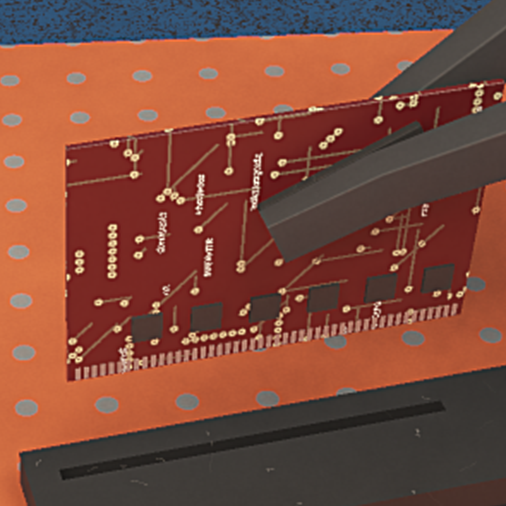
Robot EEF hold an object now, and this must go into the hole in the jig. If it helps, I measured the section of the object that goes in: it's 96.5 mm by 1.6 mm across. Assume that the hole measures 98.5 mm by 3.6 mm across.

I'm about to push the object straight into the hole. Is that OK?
Yes. It's lined up and straight, so slide it straight in.
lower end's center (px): (266, 346)
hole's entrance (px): (255, 439)
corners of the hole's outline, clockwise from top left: (61, 469), (438, 400), (443, 410), (64, 479)
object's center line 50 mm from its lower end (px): (282, 176)
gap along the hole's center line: 31.3 mm
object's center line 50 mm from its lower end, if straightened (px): (282, 177)
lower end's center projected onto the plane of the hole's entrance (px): (257, 439)
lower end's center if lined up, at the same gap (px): (263, 346)
